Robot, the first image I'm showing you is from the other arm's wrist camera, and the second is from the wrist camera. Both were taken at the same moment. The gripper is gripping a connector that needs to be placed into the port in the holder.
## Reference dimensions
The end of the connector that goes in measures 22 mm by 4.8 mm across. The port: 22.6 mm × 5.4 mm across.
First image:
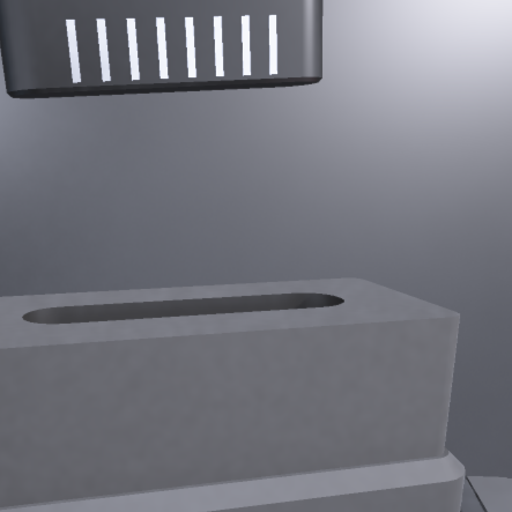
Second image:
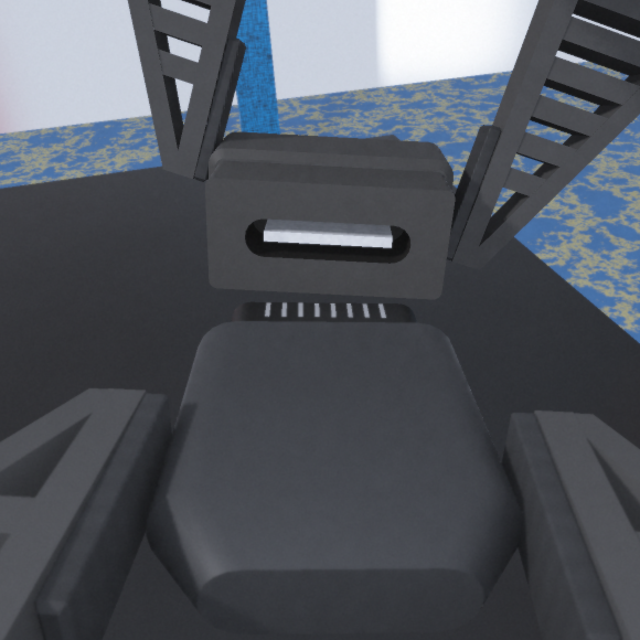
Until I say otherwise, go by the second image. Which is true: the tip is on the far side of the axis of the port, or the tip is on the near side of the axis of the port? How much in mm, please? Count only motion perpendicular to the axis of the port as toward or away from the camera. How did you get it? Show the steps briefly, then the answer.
The second image: tip at (324, 320), port at (327, 241)
The first image: tip at (170, 89), port at (189, 307)
Let g be the gap along the axis, d the offset away from the second image's camera, and s the offset to the right in the second image
s ≈ 0.0 mm
In the second image it looks 9.4 mm out along the axis: 0.35 g + 0.94 d = 9.4
In the first image it looks 14.8 mm out along the axis: 0.98 g + 0.2 d - 0.04 s = 14.8
Solving: g = 14.1 mm, d = 4.7 mm
So: far side, 4.7 mm

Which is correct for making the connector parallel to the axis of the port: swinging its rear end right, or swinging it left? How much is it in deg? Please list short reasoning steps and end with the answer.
Tip at (324, 320)
30 mm back along its center line: (334, 490)
If it were straight, that would be at (316, 492)
The difference has a component of 18.3 px right
At about 12.62 px/mm, that's 18.3 / 12.62 = 1.5 mm
Its rear end leans asin(1.5 / 30) = 3° that way, so its tip points left
So: left, 3 degrees

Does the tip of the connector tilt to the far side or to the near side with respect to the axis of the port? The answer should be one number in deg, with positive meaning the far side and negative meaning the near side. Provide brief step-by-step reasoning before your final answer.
Tip at (324, 320)
30 mm back along its center line: (334, 490)
If it were straight, that would be at (316, 492)
The difference has a component of 2.2 px to the near side
At about 9.67 px/mm, that's 2.2 / 9.67 = 0.2 mm
Its rear end leans asin(0.2 / 30) = 0° that way
So: 0

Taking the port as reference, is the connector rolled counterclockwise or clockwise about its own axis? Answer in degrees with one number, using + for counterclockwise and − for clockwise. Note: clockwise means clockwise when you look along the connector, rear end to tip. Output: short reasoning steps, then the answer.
Across its tip, its midline runs from (233, 319) to (413, 320)
Matched to the port, that would run from (233, 317) to (413, 322)
So it's rolled about 1° counterclockwise
So: 1

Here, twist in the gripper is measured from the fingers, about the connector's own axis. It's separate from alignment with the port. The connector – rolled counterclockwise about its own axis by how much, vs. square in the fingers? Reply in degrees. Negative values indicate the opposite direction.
0
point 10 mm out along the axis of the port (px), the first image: (186, 153)
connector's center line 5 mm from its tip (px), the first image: (165, 7)
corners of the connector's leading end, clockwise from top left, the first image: (9, 94), (331, 79), (303, 86), (9, 100)
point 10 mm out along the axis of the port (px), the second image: (326, 270)
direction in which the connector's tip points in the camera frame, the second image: [-0.04, -0.46, 0.88]
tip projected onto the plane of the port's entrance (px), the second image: (326, 273)
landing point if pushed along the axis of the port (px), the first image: (175, 294)

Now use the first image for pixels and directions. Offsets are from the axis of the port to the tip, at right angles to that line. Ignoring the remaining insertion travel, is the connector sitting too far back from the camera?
Yes.

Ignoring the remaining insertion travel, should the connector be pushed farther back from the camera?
No.

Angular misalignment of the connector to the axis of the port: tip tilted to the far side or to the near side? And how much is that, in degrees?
far side, 1 degree
